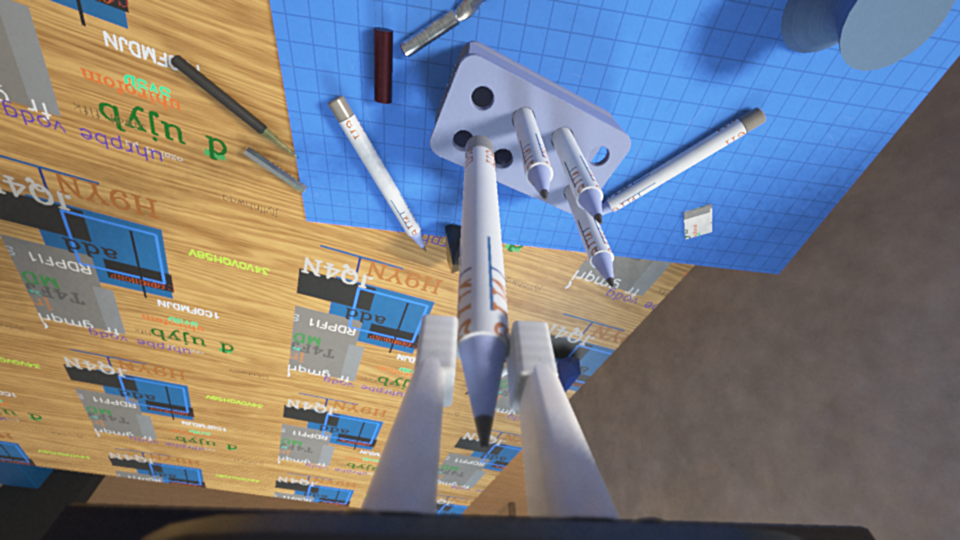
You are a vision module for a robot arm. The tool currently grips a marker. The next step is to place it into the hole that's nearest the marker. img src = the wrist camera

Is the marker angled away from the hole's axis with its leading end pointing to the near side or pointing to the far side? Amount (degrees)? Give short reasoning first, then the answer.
If it were straight, the marker would be seen about 22° from end-on
It's seen about 22° from end-on
Its back end leans 22 - 22 = 0°
Answer: 0°

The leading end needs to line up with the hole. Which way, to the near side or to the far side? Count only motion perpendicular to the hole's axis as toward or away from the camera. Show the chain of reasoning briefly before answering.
Leading end at [479, 147], hole at [482, 98]
Gap along the axis ≈ 76.3 mm
Pushed straight in, it lands at [478, 101]
Its miss has a component of 2.5 px to the far side
Scale that way ≈ 1.66 px/mm
Offset = 2.5 / 1.66 = 1.5 mm
Answer: Near side

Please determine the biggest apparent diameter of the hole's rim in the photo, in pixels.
24

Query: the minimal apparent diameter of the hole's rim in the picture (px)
23

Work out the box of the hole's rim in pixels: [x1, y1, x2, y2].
[470, 86, 493, 110]

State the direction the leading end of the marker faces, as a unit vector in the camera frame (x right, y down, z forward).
[-0.01, -0.64, 0.77]

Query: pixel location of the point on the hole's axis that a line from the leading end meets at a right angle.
[484, 144]

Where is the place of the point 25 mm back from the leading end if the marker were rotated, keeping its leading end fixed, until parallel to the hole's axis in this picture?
[479, 170]
